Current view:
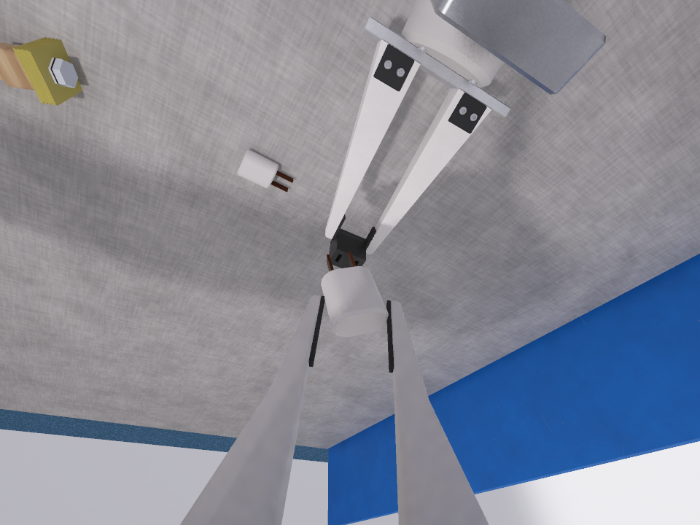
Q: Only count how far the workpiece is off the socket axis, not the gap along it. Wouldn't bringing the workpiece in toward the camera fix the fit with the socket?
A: No
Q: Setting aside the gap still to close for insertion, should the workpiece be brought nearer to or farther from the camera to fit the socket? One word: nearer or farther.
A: farther
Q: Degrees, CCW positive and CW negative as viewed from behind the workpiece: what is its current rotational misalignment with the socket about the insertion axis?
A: 24°
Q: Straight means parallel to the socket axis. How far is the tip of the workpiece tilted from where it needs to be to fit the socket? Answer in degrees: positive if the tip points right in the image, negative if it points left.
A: -15°
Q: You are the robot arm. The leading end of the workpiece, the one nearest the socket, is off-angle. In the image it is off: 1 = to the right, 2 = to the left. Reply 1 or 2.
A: 2
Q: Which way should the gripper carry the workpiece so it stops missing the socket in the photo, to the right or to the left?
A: It should carry it to the right.
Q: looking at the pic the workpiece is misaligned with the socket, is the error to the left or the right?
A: to the left
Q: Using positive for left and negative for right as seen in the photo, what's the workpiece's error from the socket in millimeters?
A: +5.5 mm
